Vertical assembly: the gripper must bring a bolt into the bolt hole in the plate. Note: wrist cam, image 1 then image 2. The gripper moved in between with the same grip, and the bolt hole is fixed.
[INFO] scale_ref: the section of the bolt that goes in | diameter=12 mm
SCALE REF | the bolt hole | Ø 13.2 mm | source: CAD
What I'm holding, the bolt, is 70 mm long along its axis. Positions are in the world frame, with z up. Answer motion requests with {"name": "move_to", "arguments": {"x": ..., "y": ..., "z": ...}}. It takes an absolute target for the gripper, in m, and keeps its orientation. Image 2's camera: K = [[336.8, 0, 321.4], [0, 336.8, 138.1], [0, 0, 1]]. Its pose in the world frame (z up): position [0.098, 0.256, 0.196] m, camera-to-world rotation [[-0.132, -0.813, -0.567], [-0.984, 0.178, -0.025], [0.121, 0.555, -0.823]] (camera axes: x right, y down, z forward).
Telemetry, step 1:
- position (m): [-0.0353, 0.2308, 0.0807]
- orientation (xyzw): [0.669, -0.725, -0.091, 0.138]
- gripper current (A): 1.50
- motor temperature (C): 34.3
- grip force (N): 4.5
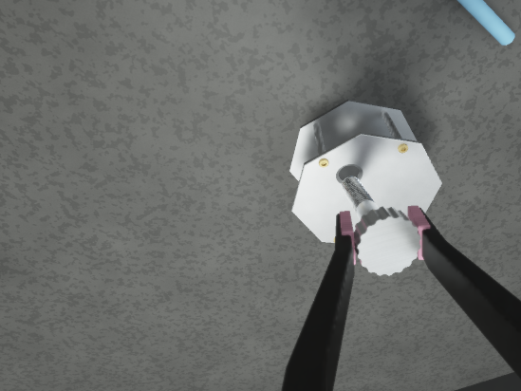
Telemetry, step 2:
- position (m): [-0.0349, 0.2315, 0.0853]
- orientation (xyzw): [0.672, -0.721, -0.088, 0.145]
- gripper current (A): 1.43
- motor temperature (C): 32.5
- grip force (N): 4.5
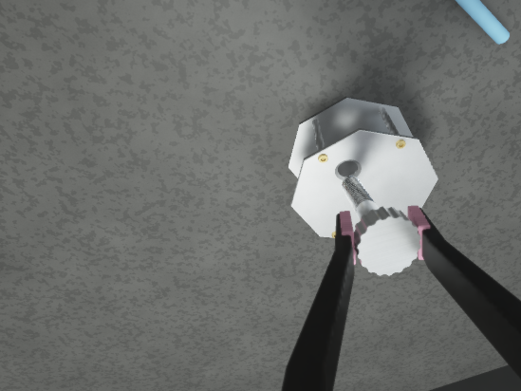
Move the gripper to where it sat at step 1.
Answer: {"name": "move_to", "arguments": {"x": -0.0353, "y": 0.2308, "z": 0.0807}}
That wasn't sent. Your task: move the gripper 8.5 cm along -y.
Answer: {"name": "move_to", "arguments": {"x": -0.0349, "y": 0.1465, "z": 0.0853}}
